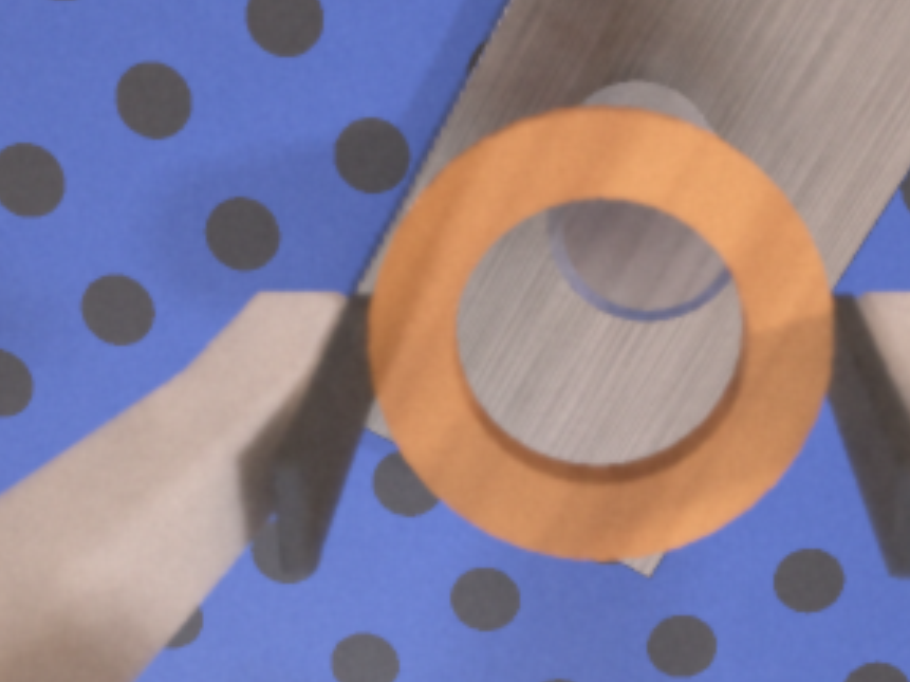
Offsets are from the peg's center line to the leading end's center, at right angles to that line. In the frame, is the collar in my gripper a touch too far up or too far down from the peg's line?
down

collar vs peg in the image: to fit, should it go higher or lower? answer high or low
high

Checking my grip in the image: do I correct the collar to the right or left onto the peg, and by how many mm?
Right, 6.3 mm
